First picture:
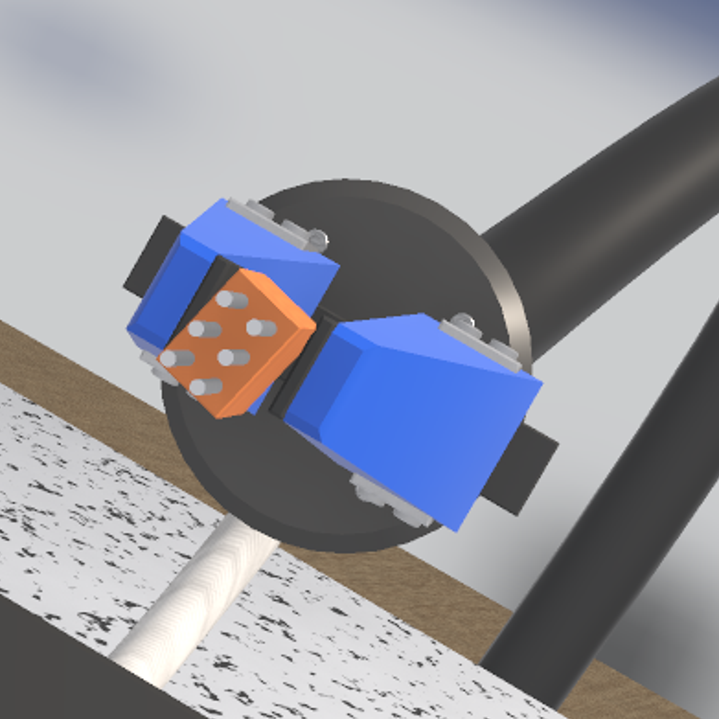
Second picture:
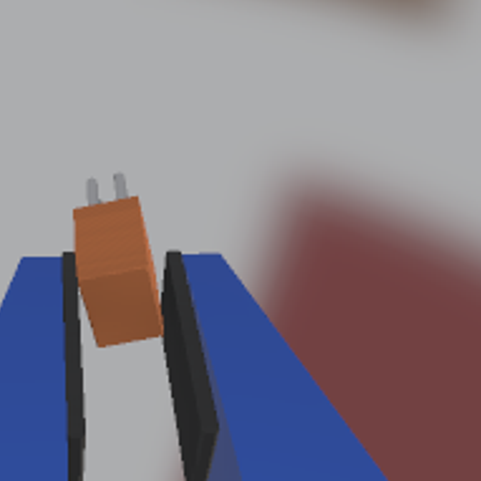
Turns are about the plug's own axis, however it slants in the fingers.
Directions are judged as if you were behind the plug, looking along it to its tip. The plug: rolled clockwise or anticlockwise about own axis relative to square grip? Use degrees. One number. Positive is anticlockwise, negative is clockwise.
14.1

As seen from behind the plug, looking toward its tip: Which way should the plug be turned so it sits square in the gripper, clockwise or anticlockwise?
Clockwise

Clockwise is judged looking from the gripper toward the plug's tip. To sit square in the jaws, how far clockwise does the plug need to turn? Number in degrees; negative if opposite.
14.1

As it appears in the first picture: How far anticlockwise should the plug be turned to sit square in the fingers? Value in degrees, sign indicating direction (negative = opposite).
14.1
